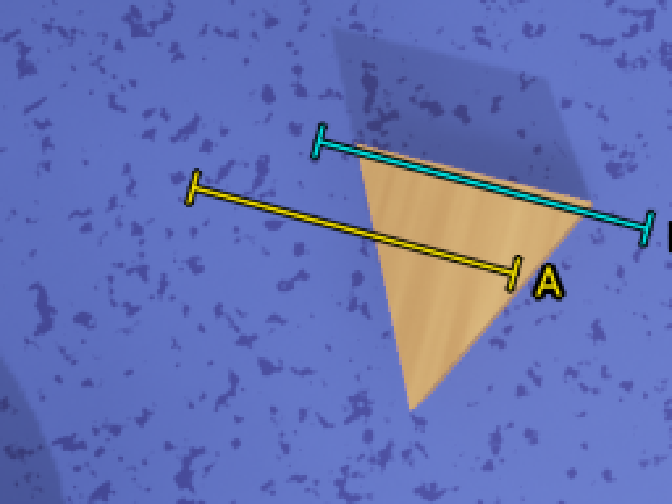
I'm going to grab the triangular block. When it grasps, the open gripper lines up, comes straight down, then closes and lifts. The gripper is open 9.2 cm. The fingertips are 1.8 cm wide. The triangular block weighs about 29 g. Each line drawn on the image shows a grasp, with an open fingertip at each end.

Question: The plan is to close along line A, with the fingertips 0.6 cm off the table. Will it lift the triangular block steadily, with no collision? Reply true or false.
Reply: false
